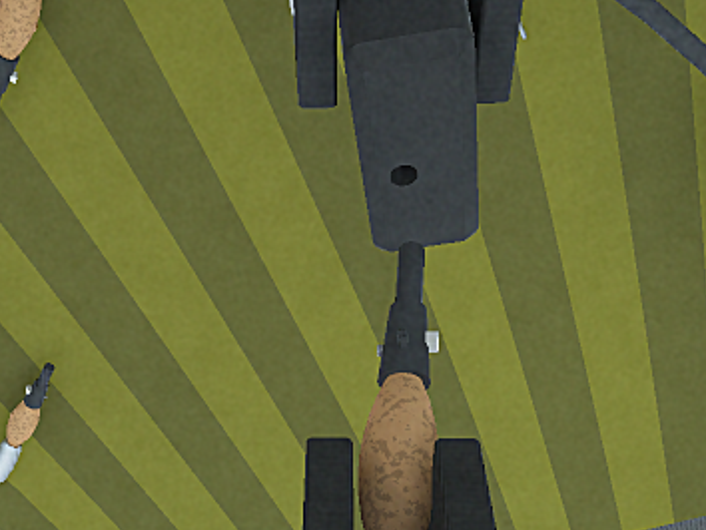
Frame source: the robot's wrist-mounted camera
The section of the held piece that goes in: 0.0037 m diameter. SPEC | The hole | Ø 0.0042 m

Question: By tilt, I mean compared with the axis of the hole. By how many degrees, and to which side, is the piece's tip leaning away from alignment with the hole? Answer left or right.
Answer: 9 degrees, right
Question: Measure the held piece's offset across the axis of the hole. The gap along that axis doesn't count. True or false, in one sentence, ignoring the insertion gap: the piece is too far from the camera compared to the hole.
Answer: False, it is not too far from the camera.
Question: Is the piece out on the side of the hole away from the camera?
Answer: No
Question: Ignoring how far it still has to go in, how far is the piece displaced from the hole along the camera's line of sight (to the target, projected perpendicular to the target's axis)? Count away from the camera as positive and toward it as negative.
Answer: -1 mm
